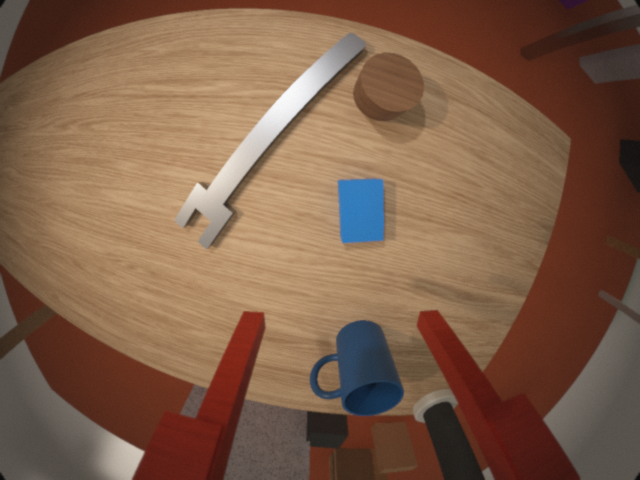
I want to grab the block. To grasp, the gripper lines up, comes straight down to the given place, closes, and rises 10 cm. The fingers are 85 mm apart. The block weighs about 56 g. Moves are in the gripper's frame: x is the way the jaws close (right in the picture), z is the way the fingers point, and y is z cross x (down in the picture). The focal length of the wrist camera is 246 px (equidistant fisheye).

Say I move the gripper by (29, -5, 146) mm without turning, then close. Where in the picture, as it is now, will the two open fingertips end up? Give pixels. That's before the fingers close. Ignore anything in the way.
(318, 236) and (394, 238)

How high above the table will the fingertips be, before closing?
9 mm

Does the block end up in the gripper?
Yes
